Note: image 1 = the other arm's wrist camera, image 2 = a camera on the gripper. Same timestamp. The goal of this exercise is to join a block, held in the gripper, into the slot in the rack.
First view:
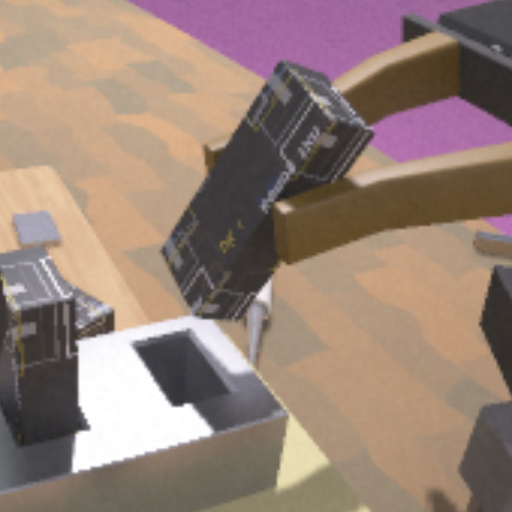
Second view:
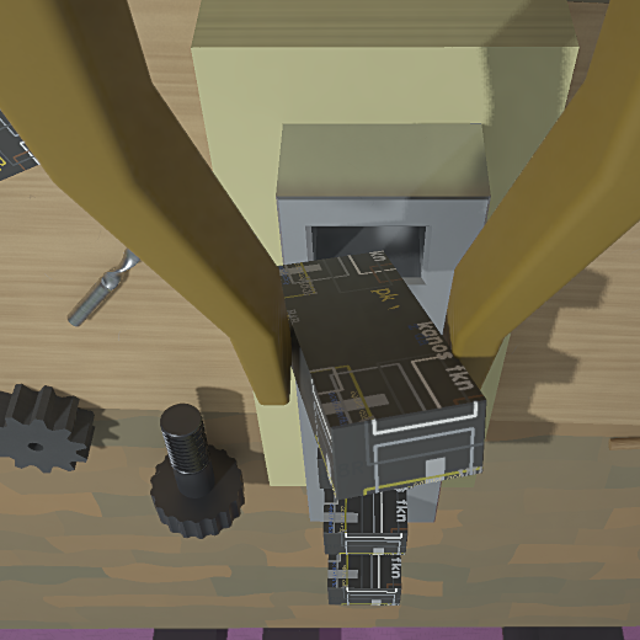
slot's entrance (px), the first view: x=182, y=365
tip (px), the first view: x=198, y=286
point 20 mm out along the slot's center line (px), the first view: x=185, y=312
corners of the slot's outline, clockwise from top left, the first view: x=134, y=344, x=188, y=331, x=232, y=389, x=174, y=404
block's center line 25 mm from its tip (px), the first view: x=239, y=225
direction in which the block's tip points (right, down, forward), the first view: [-0.46, 0.67, 0.58]
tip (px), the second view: x=329, y=288
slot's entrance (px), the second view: x=368, y=256
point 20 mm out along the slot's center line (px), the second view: x=368, y=310
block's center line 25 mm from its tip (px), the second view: x=351, y=333
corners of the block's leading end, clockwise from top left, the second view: x=270, y=266, x=382, y=250, x=384, y=309, x=277, y=326
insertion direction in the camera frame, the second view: [0.01, -0.83, 0.56]
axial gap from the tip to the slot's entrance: 21 mm
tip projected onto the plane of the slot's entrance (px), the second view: x=331, y=231
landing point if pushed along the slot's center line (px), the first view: x=194, y=341
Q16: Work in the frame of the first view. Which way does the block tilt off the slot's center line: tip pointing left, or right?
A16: left
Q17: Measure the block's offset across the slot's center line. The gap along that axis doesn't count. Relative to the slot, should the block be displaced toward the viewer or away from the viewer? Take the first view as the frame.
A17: Toward the viewer
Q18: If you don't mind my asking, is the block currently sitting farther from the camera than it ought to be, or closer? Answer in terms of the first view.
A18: farther
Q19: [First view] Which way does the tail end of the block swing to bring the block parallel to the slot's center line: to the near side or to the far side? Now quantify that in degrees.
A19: far side, 3 degrees
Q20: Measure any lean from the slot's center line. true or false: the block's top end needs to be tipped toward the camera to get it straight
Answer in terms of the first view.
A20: false
